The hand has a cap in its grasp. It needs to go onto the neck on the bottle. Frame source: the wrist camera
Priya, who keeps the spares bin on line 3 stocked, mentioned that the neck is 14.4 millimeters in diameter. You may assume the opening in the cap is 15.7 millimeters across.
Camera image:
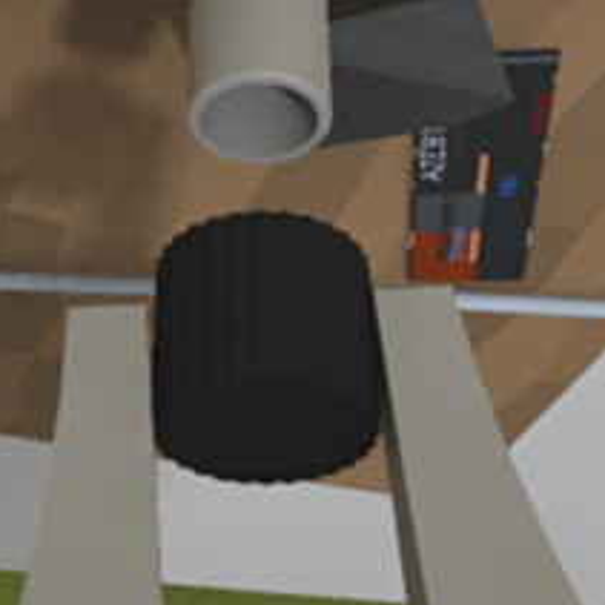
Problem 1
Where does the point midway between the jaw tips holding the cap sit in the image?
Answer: (258, 313)

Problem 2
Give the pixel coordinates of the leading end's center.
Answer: (262, 272)

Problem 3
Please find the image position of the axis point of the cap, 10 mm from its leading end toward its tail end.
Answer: (263, 367)

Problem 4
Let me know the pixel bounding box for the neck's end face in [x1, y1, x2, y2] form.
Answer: [186, 74, 331, 165]

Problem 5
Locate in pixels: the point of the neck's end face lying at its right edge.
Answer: (331, 120)

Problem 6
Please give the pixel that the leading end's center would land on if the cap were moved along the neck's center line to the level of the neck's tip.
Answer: (260, 123)

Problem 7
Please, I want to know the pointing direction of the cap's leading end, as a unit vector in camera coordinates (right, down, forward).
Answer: [0.04, -0.78, 0.62]

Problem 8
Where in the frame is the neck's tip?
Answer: (259, 121)

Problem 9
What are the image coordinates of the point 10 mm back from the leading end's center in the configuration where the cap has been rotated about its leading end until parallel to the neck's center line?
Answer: (263, 367)

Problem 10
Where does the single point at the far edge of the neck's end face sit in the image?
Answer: (259, 165)

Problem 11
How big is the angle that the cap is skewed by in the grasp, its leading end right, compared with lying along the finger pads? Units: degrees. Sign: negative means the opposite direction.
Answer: +4.5

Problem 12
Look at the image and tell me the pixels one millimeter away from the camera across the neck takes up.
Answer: 6.4

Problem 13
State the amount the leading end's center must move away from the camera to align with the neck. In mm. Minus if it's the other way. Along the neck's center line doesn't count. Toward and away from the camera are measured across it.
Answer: -0.3

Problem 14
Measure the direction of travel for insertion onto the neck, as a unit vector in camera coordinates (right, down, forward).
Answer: [0.04, -0.78, 0.62]

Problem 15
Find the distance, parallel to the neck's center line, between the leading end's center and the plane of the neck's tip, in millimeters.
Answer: 17.7 mm

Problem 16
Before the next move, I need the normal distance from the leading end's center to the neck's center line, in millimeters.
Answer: 0.3
